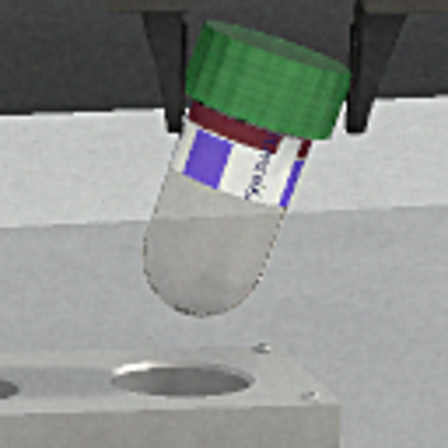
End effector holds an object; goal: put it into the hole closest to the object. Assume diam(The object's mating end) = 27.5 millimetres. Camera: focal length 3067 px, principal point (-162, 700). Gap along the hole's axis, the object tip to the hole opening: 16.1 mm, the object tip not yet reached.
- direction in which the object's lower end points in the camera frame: [-0.30, 0.89, 0.34]
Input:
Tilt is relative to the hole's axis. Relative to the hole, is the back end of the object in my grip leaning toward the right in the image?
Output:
Yes
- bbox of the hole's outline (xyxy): [110, 362, 249, 395]
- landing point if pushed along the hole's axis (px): (180, 381)
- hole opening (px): (180, 378)
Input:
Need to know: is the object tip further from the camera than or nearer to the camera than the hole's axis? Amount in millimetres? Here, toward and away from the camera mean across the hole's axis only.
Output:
Hard to tell from this view: probably between 13 mm nearer and 1 mm further. A closer look or another angle would help.
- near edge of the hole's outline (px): (179, 395)
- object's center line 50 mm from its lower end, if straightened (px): (190, 84)
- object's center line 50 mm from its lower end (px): (261, 96)
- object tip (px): (183, 311)
